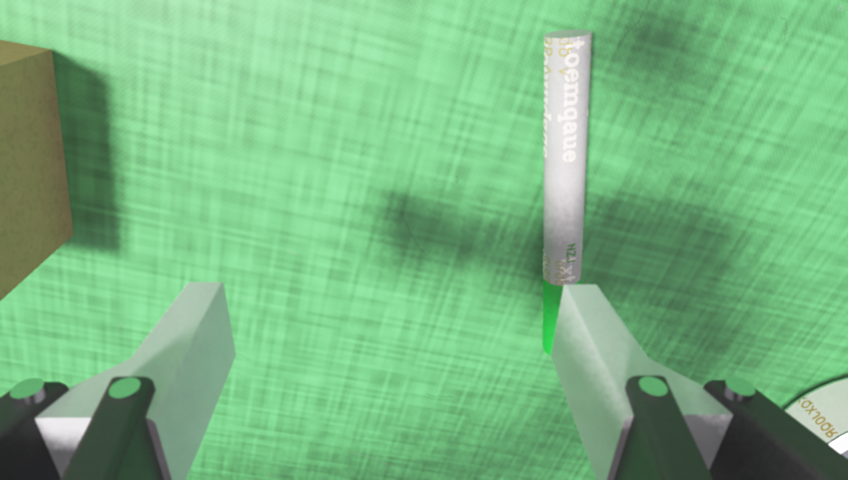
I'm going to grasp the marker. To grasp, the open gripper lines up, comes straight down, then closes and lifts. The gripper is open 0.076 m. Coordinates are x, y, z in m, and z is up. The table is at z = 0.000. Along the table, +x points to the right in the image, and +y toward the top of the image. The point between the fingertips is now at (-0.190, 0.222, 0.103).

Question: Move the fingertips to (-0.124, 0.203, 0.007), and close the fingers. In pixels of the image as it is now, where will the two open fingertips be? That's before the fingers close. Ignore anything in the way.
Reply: (467, 208) and (650, 210)

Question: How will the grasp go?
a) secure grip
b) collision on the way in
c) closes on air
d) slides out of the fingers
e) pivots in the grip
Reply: a
